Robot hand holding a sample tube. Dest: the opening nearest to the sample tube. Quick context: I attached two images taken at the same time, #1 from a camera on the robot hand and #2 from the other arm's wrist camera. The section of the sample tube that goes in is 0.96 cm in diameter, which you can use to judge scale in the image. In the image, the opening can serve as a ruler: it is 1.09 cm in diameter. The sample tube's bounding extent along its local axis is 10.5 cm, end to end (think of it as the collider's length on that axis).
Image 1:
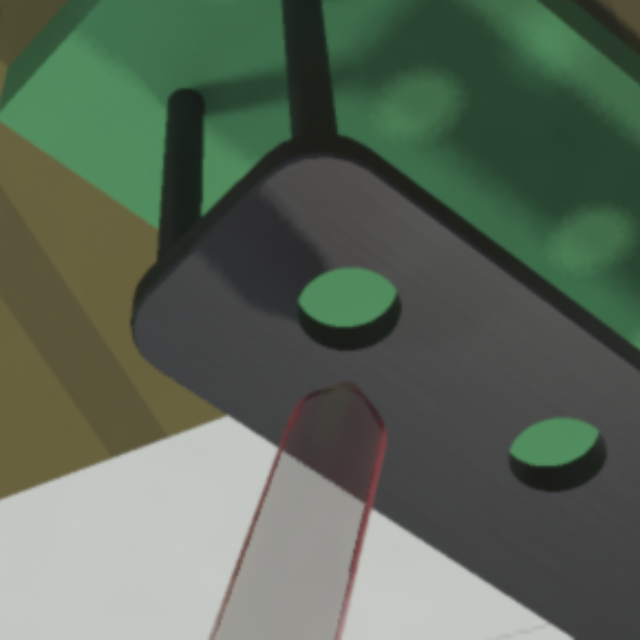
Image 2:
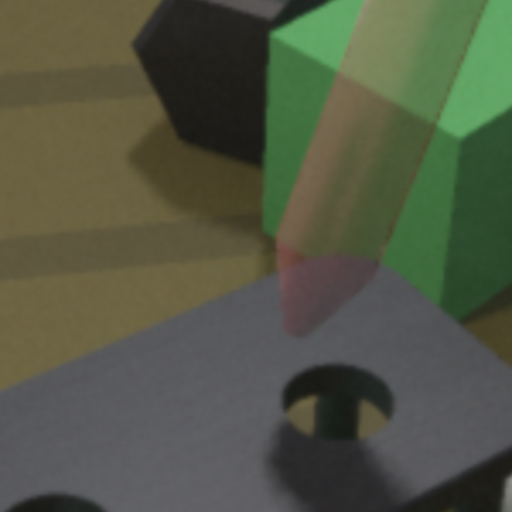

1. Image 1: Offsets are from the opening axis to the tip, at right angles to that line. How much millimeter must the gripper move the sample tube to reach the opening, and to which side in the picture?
1 mm to the right
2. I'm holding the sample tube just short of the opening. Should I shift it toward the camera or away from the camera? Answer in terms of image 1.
I should shift it toward the camera.
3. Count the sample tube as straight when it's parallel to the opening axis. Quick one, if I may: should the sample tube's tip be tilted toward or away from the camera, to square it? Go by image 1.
Toward
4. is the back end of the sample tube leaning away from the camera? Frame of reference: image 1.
no
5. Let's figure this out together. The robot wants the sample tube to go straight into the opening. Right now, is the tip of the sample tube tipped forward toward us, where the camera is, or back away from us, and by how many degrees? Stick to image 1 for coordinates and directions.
Back away from us, 15 degrees.
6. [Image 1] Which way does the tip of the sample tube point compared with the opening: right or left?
Right
